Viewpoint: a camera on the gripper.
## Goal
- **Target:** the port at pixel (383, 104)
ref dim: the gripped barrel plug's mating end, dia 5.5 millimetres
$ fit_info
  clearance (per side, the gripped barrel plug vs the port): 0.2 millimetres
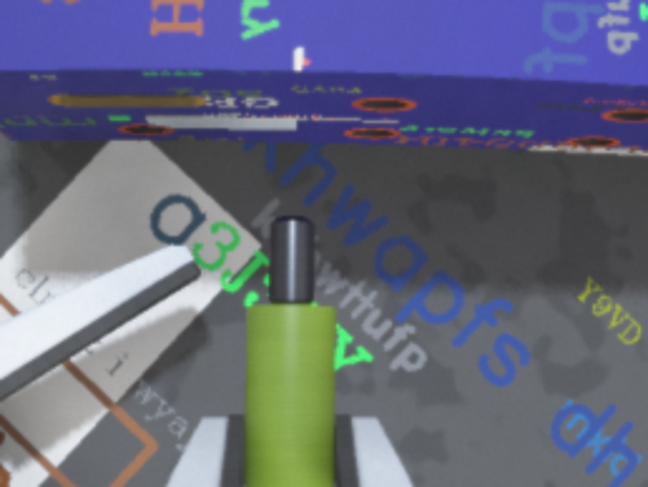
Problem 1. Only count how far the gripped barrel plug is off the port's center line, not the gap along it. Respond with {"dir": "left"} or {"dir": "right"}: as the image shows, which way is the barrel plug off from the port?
{"dir": "left"}
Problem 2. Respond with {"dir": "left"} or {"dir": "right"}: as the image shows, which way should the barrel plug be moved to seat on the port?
{"dir": "right"}
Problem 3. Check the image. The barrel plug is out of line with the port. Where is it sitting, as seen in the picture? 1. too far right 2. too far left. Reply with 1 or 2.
2
